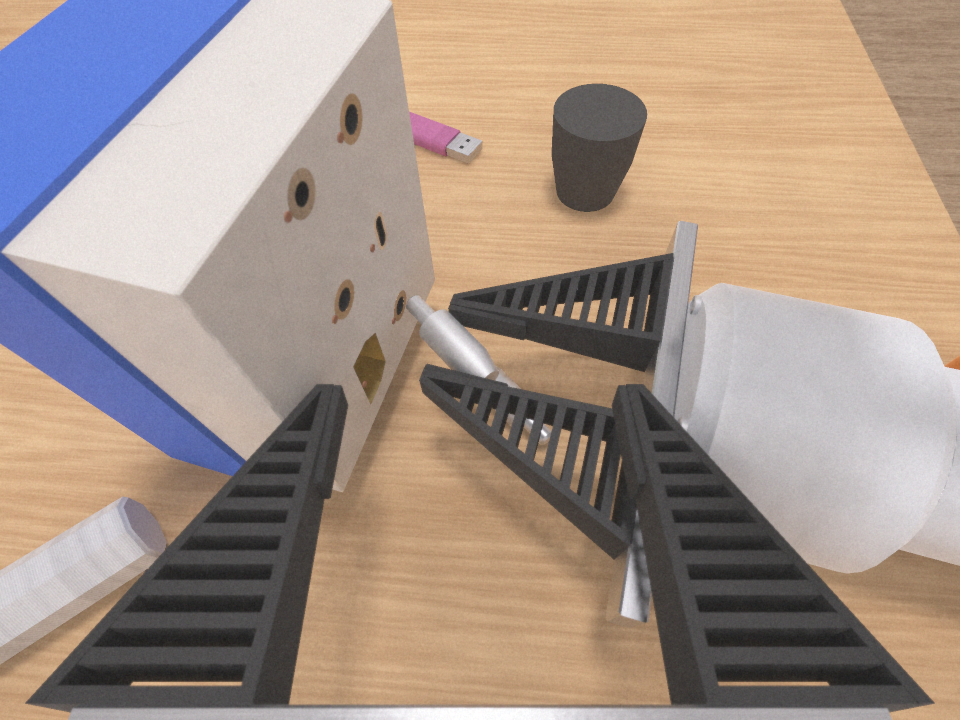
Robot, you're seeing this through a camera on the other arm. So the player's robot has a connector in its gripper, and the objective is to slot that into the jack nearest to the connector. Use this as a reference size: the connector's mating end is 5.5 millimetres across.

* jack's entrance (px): [400, 305]
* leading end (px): [411, 301]
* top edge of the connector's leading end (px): [415, 295]
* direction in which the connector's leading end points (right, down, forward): [-0.65, -0.65, 0.39]
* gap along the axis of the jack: 3 mm
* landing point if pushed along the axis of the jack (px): [402, 298]
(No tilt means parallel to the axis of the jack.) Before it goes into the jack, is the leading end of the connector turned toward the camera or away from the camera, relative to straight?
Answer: away
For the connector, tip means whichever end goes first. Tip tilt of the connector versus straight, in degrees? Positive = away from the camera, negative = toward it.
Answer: +19°
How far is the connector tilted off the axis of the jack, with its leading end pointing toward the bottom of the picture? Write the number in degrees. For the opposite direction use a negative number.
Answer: -28
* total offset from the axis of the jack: 2 mm
